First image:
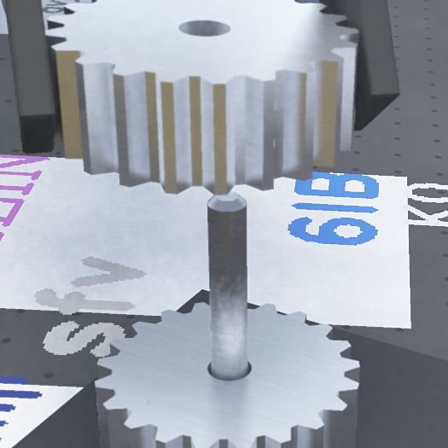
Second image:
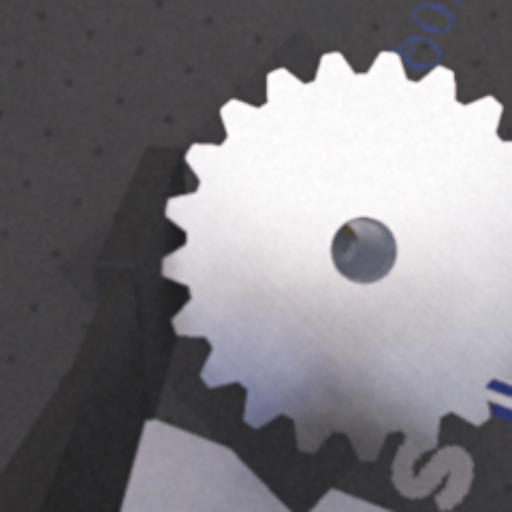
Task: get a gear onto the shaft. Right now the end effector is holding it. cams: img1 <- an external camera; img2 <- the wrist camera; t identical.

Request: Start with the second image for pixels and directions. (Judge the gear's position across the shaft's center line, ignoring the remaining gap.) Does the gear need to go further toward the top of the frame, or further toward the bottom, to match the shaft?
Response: Further toward the top

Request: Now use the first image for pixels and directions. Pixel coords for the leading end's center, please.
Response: [206, 130]

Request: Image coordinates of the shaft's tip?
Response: [226, 195]

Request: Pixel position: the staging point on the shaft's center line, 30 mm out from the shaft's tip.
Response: [224, 40]

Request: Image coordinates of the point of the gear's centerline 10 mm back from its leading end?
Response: [205, 78]

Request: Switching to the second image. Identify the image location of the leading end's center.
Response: [359, 249]

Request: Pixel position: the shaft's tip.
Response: [337, 242]

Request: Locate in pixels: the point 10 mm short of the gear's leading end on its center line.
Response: [361, 249]

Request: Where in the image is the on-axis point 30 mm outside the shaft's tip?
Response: [339, 241]

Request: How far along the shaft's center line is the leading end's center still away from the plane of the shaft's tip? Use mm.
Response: 13.0 mm

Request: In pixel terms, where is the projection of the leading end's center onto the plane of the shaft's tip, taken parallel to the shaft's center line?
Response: [356, 249]

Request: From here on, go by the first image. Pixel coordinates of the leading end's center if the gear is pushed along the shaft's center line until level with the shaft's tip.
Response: [208, 195]
